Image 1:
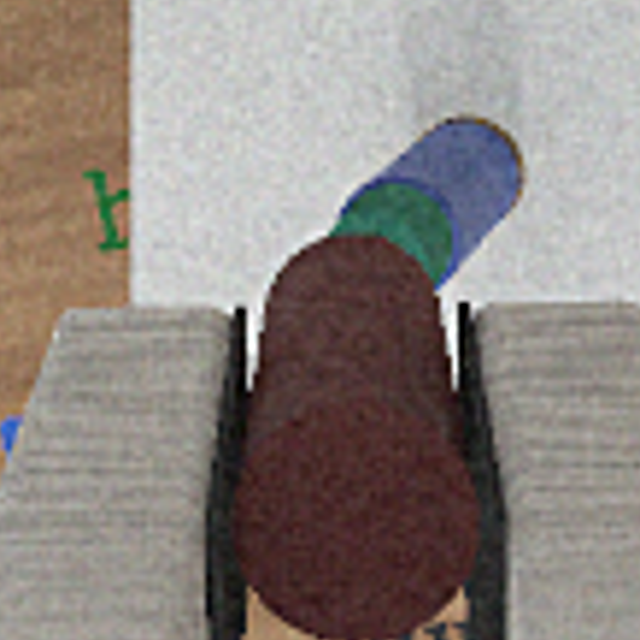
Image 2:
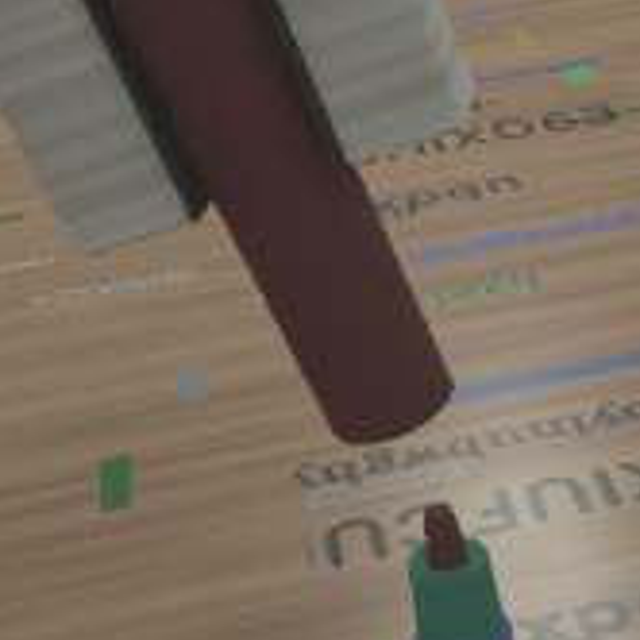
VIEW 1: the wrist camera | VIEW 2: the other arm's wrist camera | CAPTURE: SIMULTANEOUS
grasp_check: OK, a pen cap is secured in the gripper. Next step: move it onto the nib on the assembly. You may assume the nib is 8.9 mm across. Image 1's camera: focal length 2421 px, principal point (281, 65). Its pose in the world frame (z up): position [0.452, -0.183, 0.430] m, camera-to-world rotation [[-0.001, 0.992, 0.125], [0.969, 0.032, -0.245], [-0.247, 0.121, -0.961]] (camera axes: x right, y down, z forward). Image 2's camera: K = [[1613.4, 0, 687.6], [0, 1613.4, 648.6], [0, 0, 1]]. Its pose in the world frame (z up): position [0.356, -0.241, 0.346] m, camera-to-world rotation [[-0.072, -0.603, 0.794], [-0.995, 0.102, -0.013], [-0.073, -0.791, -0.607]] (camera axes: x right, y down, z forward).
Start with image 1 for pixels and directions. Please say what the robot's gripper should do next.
Swing the pen cap's tail end 13 degrees left, pivoting on its leading end. Move the pen cap 2 mm left. Then push it straight on.
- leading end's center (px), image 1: (352, 321)
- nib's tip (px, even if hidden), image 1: (355, 279)
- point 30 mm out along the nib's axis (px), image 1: (246, 384)
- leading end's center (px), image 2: (394, 408)
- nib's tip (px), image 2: (438, 509)
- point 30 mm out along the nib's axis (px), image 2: (379, 211)
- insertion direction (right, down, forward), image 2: [0.07, 0.79, 0.61]
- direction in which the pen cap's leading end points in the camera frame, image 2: [0.29, 0.74, 0.61]
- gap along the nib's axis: 11 mm
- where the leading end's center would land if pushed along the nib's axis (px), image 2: (415, 509)
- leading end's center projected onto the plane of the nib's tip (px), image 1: (386, 286)
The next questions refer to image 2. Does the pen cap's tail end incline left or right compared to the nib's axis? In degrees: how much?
left, 13 degrees
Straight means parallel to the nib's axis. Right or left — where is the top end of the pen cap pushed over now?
It is pushed over to the left.
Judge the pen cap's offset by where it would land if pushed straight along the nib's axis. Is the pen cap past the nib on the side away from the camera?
Yes
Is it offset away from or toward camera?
Away
